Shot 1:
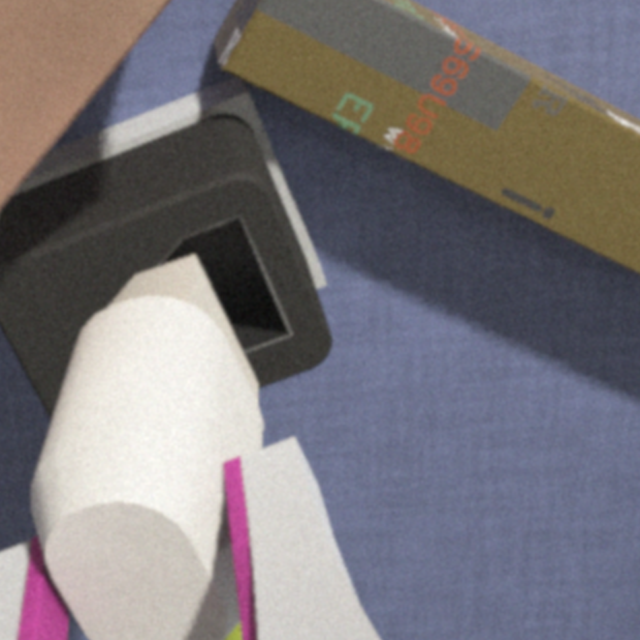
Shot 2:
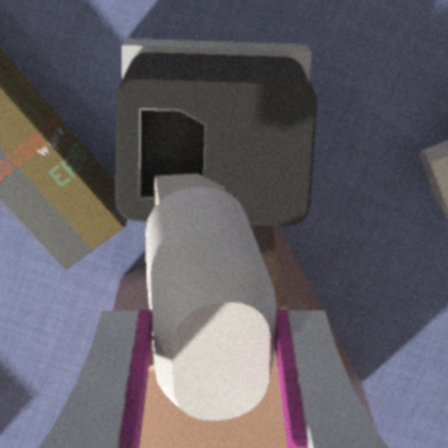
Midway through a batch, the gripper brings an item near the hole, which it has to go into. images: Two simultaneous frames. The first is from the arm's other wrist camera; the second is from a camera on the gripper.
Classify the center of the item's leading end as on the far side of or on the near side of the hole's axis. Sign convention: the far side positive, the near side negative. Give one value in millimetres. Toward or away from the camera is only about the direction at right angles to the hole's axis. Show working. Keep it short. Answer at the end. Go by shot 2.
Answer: Shot 2: tip at (190, 219), hole at (172, 154)
Shot 1: tip at (178, 335), hole at (219, 294)
Let g be the gap along the axis, d the offset away from shot 2's camera, and s the offset to the right in shot 2
s ≈ 5.3 mm
In shot 2 it looks 12.6 mm out along the axis: 0.36 g + 0.93 d - 0.04 s = 12.6
In shot 1 it looks 4.4 mm out along the axis: 0.51 g - 0.85 d + 0.13 s = 4.4
Solving: g = 18.4 mm, d = 6.7 mm
Final answer: 6.7

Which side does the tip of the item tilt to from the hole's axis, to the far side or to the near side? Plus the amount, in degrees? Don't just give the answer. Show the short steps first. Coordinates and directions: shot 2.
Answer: Tip at (190, 219)
30 mm back along its center line: (209, 309)
If it were straight, that would be at (184, 303)
The difference has a component of 5.4 px to the far side
At about 5.44 px/mm, that's 5.4 / 5.44 = 1.0 mm
Its tail end leans asin(1.0 / 30) = 2° that way, so its tip points to the near side
Final answer: Near side, 2°

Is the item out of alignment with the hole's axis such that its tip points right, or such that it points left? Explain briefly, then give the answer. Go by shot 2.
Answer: Tip at (190, 219)
30 mm back along its center line: (209, 309)
If it were straight, that would be at (184, 303)
The difference has a component of 25.9 px right
At about 6.09 px/mm, that's 25.9 / 6.09 = 4.3 mm
Its tail end leans asin(4.3 / 30) = 8° that way, so its tip points left
Final answer: Left

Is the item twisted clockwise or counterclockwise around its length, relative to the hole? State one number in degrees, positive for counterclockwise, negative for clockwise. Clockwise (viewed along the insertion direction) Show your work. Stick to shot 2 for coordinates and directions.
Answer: Across its tip, its midline runs from (156, 222) to (223, 217)
Matched to the hole, that would run from (156, 221) to (223, 218)
So it's rolled about 2° counterclockwise
Final answer: 2
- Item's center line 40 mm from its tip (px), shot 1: (140, 566)
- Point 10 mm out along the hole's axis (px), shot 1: (226, 331)
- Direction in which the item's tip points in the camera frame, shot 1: [0.12, -0.36, 0.93]
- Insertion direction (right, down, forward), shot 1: [-0.03, -0.35, 0.94]
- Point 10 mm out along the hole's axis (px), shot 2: (169, 171)
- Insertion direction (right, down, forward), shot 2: [0.00, -0.22, 0.97]
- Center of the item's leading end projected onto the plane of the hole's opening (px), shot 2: (192, 184)
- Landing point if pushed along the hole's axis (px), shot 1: (171, 267)

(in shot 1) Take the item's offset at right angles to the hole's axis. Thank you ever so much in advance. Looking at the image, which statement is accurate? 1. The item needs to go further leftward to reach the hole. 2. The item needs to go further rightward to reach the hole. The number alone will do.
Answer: 2

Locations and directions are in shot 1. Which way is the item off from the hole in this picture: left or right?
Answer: left
